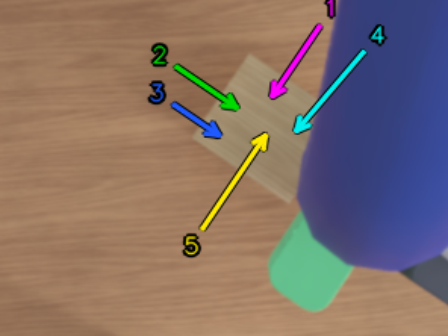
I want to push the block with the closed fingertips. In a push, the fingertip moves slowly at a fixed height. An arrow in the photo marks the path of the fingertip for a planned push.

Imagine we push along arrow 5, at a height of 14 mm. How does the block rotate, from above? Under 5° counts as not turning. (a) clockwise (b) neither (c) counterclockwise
b
